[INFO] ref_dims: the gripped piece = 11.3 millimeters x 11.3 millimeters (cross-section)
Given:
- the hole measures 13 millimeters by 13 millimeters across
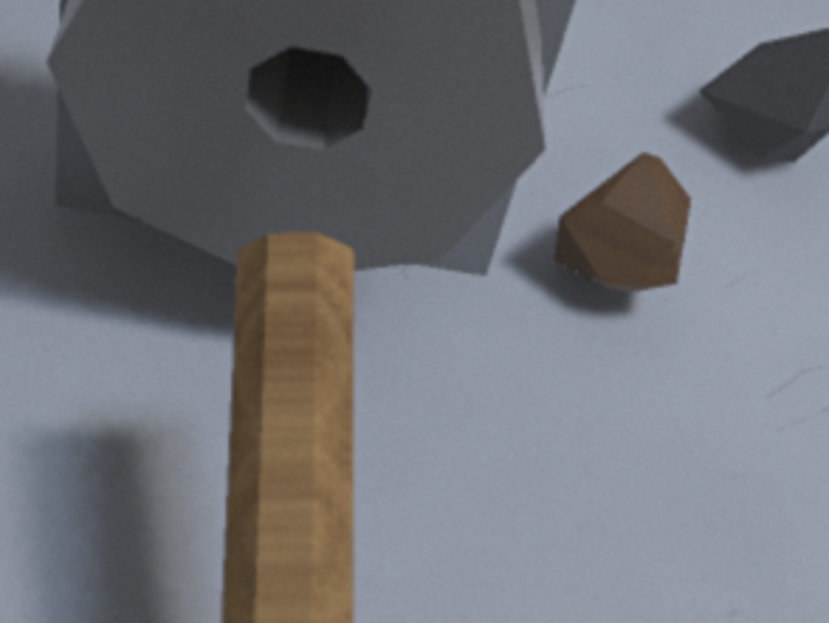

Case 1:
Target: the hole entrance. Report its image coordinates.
(307, 99)
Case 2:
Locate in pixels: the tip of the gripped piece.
(296, 260)
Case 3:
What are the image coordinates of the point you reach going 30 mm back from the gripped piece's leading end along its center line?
(289, 557)
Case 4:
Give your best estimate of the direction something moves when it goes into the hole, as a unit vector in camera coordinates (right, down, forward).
[0.03, -0.71, 0.71]
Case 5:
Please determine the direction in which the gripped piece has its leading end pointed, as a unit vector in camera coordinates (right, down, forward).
[-0.02, -0.90, 0.44]
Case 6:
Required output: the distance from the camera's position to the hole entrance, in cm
15.5 cm
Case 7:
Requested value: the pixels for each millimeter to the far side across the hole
7.4
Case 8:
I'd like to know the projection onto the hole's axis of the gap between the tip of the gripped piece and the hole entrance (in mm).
20.0 mm
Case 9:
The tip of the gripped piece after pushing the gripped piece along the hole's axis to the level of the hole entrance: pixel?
(313, 132)
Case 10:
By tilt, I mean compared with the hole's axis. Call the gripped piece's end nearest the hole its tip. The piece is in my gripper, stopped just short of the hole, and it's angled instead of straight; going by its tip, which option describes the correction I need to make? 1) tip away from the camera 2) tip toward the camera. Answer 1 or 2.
1
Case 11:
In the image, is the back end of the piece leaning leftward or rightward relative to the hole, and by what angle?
Rightward, 6°
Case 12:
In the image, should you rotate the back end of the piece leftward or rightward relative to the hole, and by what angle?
Leftward, 6°
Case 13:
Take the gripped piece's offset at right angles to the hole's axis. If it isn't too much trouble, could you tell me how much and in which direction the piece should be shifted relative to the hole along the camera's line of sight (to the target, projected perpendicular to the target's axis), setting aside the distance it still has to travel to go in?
4.4 mm toward the camera
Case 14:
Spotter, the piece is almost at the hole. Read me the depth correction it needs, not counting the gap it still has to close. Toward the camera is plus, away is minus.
+4.4 mm
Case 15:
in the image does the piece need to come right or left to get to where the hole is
left
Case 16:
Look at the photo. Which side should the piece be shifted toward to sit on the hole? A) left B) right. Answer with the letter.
A
